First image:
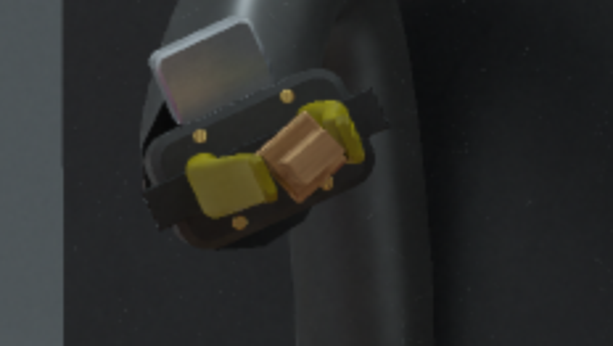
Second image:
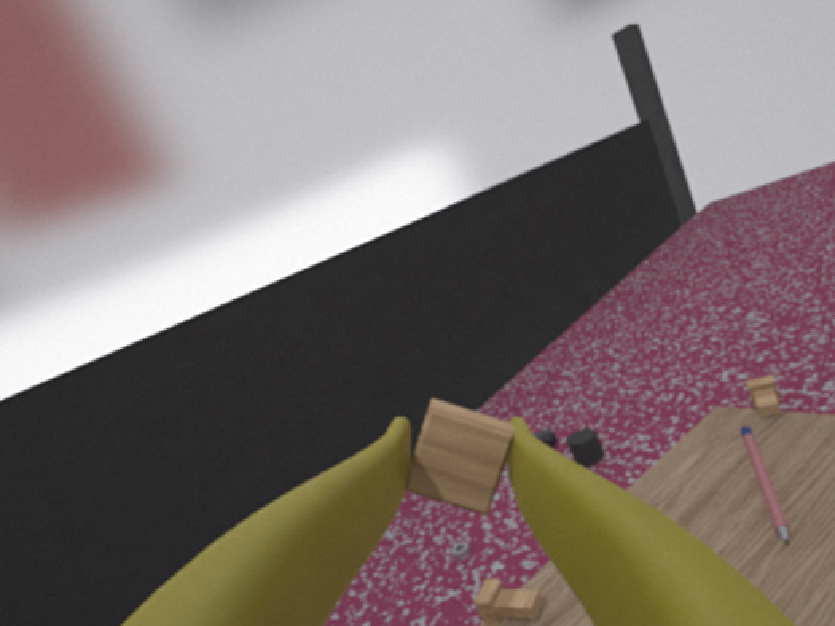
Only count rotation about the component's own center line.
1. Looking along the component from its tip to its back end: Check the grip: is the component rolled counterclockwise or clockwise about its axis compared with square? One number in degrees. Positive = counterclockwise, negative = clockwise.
17.8
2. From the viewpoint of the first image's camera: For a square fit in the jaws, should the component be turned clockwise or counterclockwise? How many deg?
17.8° clockwise
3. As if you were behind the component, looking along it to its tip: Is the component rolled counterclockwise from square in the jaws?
No
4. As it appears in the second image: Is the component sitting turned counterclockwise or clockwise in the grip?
Clockwise
